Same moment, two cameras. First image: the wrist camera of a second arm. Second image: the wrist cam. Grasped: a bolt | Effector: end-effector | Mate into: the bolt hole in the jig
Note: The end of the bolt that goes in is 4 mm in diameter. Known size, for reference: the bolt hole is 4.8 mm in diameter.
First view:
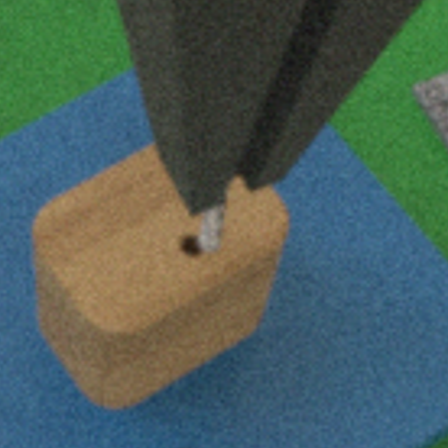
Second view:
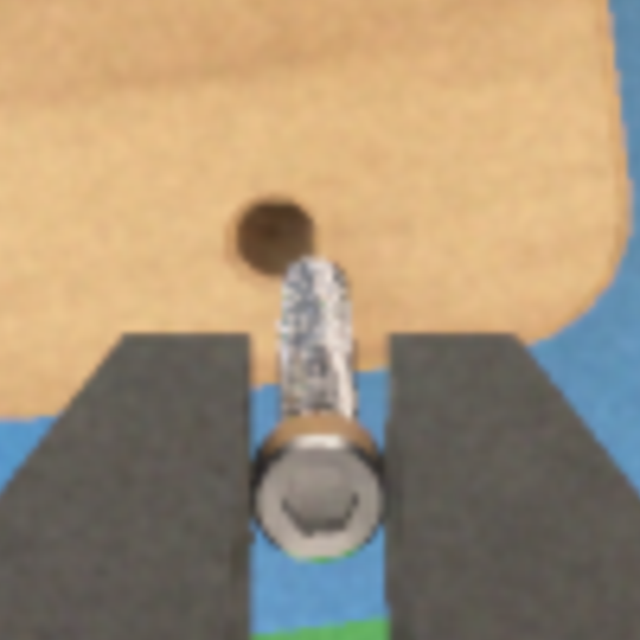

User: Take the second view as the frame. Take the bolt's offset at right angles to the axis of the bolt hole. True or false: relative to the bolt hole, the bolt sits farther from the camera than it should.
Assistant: True
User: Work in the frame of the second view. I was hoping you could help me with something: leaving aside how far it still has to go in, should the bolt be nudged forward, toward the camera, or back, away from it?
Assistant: forward
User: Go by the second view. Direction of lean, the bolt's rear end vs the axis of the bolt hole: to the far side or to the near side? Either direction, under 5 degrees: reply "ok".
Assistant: ok
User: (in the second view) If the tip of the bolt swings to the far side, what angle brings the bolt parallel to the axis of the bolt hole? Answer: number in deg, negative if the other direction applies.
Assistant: -3
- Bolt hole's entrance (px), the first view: (193, 244)
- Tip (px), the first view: (209, 244)
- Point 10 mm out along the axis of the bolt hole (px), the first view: (198, 218)
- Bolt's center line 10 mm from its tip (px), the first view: (213, 216)
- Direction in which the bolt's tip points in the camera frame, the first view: [0.02, 0.45, 0.89]
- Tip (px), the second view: (315, 289)
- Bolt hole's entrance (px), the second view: (276, 243)
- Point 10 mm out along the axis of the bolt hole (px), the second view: (273, 311)
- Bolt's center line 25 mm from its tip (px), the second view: (319, 471)
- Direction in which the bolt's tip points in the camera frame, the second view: [-0.01, -0.26, 0.97]
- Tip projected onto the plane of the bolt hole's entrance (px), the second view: (315, 277)
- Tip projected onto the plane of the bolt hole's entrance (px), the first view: (209, 248)
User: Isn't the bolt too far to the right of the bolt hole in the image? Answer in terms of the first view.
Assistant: Yes
